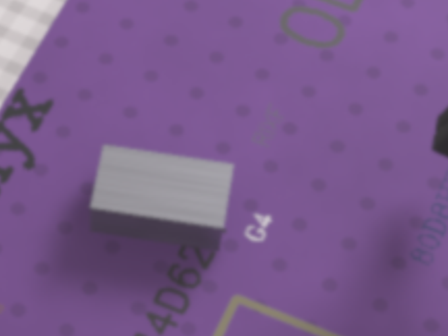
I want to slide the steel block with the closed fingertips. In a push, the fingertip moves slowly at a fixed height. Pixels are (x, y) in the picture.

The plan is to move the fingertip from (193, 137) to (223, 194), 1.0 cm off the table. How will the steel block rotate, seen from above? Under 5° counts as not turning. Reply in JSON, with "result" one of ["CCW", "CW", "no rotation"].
{"result": "CW"}
